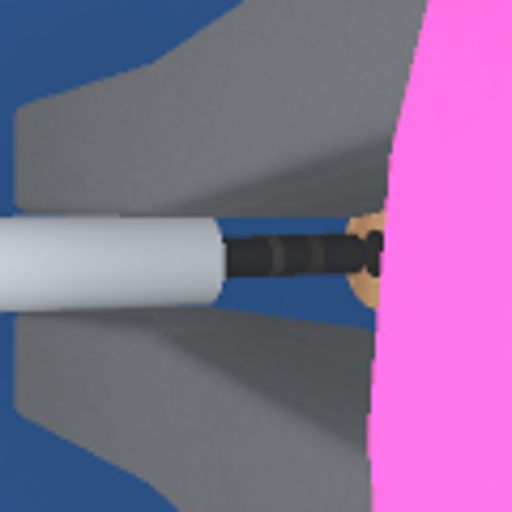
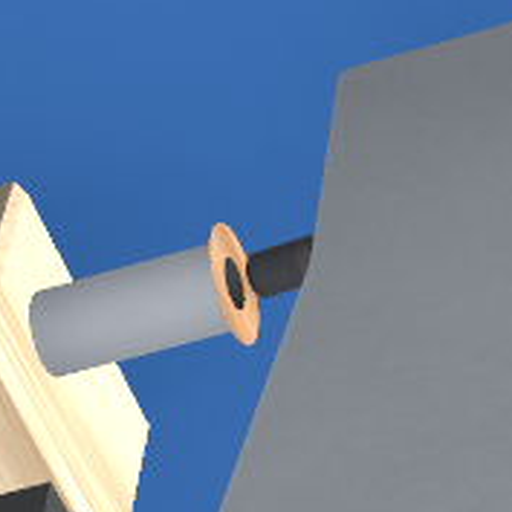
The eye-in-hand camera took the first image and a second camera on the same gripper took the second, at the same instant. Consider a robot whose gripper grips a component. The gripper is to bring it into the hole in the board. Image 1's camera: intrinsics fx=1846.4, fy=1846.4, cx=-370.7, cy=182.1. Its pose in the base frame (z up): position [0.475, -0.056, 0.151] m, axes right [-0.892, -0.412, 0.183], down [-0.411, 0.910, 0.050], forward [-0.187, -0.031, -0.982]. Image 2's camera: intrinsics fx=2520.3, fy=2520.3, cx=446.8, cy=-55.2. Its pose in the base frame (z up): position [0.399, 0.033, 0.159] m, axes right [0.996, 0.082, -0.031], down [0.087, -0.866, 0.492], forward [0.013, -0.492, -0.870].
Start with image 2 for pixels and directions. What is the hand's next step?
Tilt the component's back end 2.3 degrees toward the bottom of the picture, pivoting on its tip. Then slide it straight in.
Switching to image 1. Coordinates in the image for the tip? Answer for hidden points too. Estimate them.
(359, 253)
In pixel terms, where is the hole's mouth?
(375, 253)
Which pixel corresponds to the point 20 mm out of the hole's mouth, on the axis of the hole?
(154, 254)
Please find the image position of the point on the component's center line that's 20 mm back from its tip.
(134, 260)
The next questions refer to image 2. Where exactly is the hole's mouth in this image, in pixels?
(234, 283)
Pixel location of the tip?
(251, 278)
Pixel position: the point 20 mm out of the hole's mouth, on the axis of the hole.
(490, 214)
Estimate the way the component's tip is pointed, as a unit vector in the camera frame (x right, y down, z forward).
[-0.93, 0.31, 0.17]
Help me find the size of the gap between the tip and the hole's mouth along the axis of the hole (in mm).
1.4
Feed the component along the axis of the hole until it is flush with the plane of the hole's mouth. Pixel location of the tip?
(234, 282)
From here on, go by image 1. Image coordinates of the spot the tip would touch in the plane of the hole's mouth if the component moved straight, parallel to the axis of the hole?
(375, 253)
